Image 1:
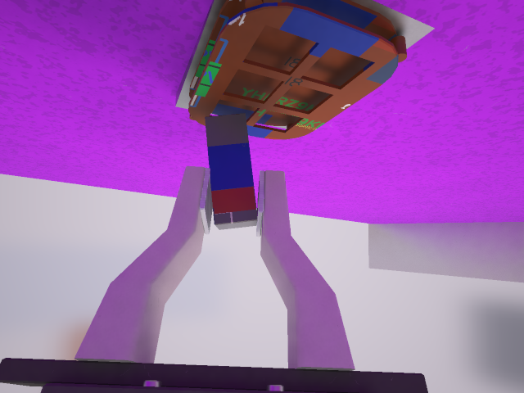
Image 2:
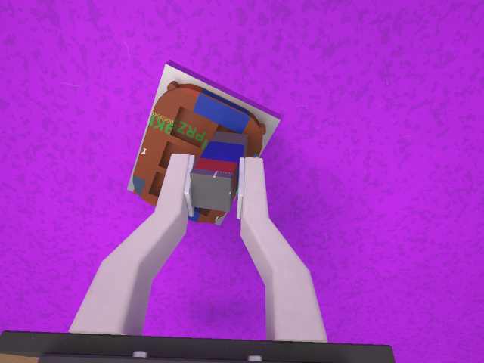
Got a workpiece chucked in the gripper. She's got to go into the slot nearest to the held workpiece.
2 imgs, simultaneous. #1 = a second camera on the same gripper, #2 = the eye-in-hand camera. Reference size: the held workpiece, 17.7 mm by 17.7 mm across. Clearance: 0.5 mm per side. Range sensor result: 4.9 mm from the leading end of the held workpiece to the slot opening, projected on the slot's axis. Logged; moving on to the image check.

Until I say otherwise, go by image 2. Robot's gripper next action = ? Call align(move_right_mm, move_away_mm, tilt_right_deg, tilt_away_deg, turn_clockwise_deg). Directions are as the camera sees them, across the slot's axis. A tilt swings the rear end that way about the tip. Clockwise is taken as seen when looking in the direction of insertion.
align(-2.8, 1.2, 7, -1, 22)

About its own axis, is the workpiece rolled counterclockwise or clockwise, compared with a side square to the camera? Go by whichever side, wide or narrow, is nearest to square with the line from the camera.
Counterclockwise
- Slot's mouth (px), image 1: (233, 113)
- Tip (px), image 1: (226, 123)
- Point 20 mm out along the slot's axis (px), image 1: (232, 154)
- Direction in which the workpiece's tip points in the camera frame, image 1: [-0.12, -0.97, 0.20]
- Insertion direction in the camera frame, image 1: [0.00, -0.98, 0.20]
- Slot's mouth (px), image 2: (227, 144)
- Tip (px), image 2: (231, 147)
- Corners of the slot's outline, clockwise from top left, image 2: (218, 123), (248, 137), (235, 163), (206, 150)
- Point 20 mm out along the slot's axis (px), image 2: (223, 160)
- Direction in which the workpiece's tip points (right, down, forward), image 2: [0.17, -0.53, 0.83]
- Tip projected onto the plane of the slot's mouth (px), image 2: (232, 143)
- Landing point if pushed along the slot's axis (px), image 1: (226, 113)

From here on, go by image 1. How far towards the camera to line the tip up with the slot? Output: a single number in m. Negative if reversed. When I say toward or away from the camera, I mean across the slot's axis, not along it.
0.0010

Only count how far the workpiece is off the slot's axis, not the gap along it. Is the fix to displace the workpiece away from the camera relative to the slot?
No
